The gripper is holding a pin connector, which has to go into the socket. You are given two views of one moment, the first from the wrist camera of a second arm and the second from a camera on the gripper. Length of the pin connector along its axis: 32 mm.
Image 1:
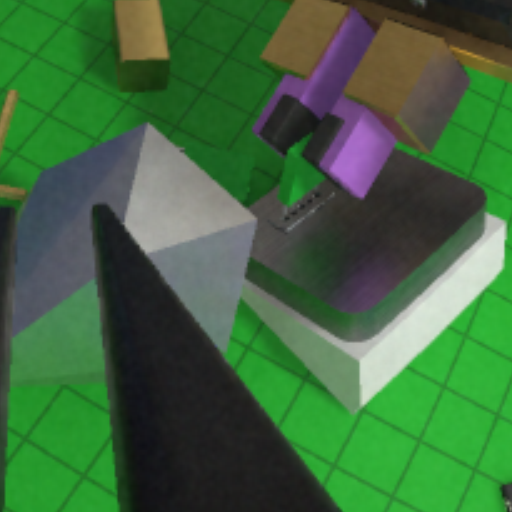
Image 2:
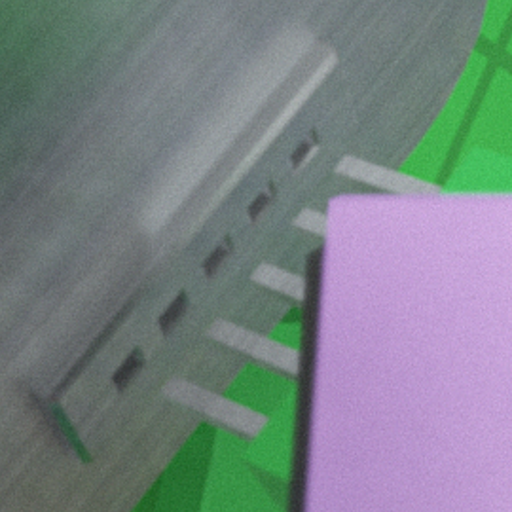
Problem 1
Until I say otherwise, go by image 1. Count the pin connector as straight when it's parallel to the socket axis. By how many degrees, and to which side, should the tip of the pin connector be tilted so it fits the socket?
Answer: 13° to the right
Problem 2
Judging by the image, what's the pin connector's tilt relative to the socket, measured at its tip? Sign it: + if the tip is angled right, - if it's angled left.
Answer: -13°
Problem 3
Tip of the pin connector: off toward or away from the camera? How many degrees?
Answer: Away, 17°
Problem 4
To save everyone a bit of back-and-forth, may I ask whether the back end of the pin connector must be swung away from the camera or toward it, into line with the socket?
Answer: Away
